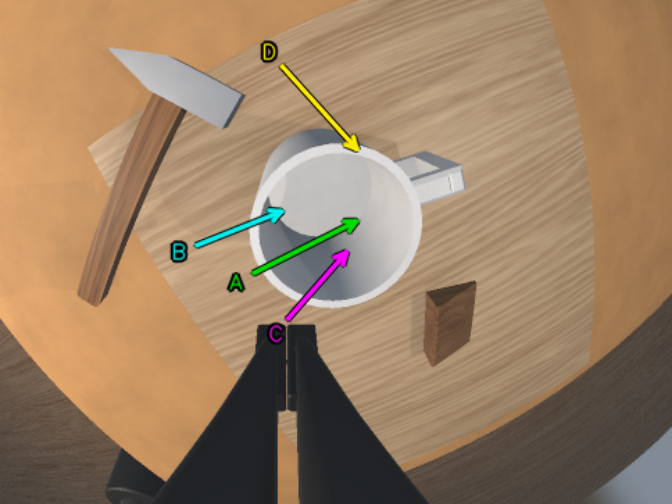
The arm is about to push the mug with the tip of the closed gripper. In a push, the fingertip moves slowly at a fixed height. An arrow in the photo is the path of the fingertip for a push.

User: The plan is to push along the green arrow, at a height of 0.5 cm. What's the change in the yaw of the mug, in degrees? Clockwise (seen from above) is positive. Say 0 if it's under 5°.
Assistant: -44
